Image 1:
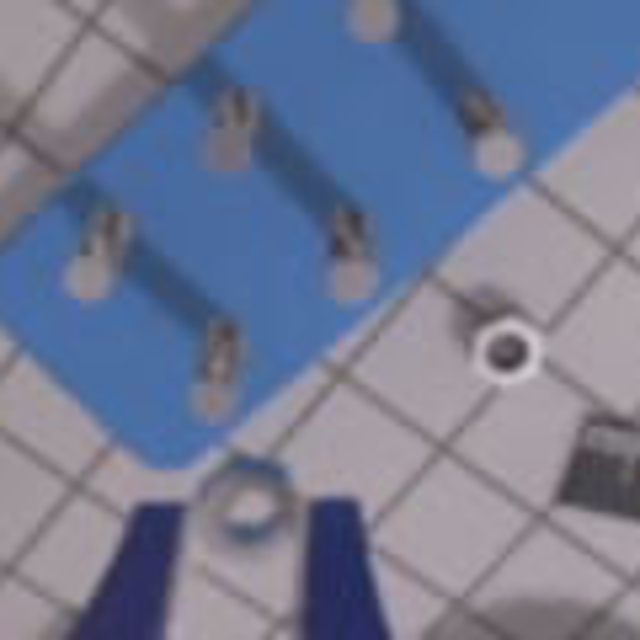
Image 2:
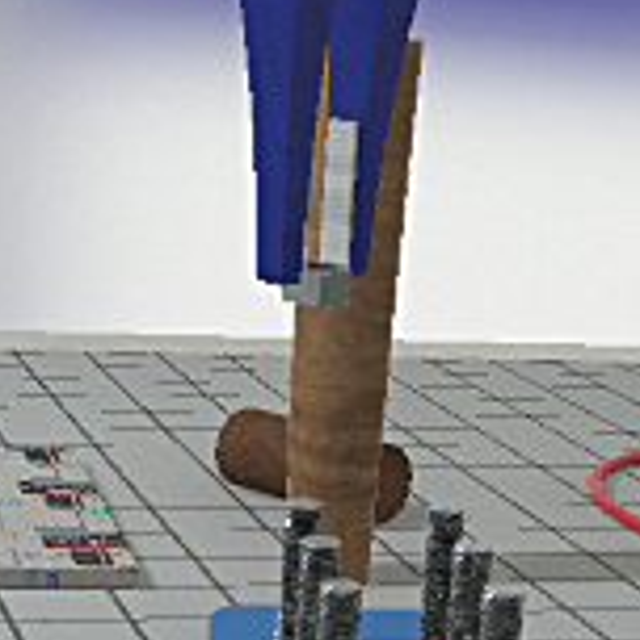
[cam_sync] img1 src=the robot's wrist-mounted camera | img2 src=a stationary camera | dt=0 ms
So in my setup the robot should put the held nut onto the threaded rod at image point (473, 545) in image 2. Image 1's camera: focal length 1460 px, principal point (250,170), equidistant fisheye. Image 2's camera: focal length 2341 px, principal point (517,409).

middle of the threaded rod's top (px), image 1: (225,153)
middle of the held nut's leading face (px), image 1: (248,496)
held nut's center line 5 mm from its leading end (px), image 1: (248,512)
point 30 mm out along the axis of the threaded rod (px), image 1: (211,207)
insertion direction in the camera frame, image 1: [0.05, -0.26, 0.96]
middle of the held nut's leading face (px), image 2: (314,300)
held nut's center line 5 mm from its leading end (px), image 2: (315,275)
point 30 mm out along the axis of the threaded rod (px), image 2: (486,394)
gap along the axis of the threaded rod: 4.3 cm
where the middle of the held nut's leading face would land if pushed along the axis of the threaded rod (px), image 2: (300,513)
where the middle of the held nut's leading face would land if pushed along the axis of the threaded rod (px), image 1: (260,375)

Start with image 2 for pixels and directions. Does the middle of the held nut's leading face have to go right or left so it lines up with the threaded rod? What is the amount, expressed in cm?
right, 3.5 cm

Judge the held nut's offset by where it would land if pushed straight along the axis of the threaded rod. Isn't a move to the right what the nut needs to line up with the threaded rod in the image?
Yes

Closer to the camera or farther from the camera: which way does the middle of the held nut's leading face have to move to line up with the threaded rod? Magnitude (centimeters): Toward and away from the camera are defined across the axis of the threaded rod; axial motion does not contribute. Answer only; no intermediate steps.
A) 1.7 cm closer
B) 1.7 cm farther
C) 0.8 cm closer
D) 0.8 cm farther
A

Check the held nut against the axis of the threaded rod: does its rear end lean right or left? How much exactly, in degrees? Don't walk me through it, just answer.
left, 0.2 degrees

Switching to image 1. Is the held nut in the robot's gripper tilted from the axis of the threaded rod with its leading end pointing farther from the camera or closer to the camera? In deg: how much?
farther, 2.2 degrees
